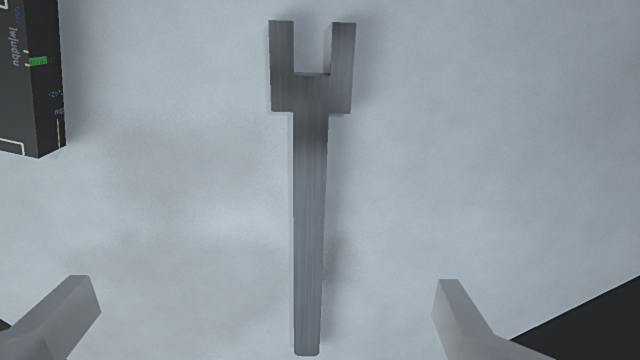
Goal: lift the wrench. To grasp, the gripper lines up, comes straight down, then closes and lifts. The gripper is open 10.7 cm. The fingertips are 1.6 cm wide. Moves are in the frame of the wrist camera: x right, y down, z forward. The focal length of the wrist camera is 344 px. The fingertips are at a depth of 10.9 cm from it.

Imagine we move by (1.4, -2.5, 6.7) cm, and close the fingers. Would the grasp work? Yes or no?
Yes
